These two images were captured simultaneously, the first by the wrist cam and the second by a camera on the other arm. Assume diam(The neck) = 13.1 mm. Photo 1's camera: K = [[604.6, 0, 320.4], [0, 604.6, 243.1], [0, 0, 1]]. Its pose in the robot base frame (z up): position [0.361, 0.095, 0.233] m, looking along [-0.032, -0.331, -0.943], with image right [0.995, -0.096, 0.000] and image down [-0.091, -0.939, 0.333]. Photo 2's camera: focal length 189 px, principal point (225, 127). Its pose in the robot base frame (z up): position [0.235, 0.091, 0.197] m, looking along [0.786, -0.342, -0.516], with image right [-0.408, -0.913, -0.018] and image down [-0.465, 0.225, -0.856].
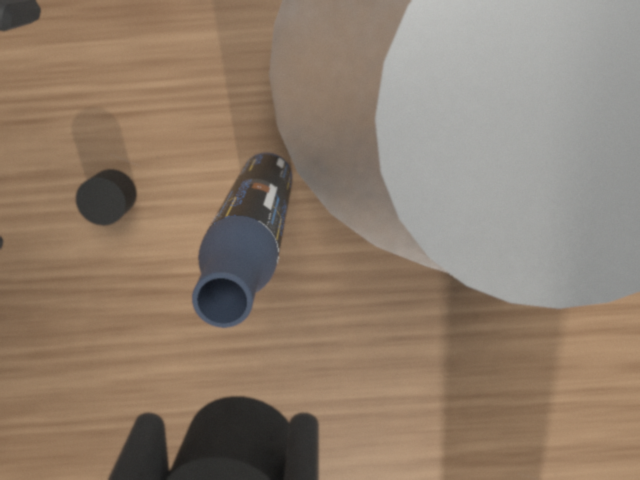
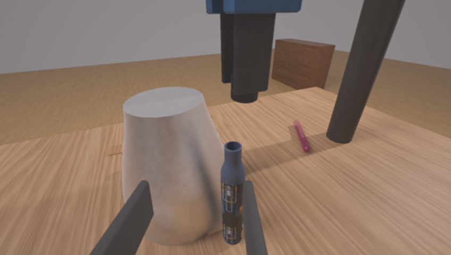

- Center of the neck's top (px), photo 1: (222, 301)
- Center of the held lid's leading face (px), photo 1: (242, 441)
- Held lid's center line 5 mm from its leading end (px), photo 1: (236, 461)
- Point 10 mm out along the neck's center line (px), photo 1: (214, 322)
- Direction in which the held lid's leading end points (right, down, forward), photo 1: [0.07, -0.35, 0.94]
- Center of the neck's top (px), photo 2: (233, 145)
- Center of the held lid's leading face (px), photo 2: (244, 97)
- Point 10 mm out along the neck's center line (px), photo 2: (233, 134)
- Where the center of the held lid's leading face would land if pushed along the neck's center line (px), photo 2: (242, 137)
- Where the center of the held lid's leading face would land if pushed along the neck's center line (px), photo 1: (260, 346)
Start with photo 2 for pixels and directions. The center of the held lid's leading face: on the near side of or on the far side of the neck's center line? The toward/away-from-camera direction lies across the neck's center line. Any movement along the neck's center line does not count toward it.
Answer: Far side
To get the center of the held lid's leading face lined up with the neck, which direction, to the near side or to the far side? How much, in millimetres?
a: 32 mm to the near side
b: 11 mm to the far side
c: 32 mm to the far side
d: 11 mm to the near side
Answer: d
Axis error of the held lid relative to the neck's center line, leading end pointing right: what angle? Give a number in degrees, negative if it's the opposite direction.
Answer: -2
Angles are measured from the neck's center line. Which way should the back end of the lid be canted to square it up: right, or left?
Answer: It should be canted left.
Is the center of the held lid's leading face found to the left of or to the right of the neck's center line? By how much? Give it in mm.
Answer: 7 mm right
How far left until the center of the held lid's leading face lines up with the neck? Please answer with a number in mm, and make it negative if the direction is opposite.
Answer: 7
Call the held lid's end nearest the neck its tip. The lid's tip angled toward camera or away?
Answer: away
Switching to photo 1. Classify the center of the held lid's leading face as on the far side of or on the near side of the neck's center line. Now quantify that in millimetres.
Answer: 8 mm to the far side
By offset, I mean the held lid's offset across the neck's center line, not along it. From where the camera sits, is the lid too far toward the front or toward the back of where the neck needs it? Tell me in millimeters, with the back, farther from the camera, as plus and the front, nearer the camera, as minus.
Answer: +8 mm
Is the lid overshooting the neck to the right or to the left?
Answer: right
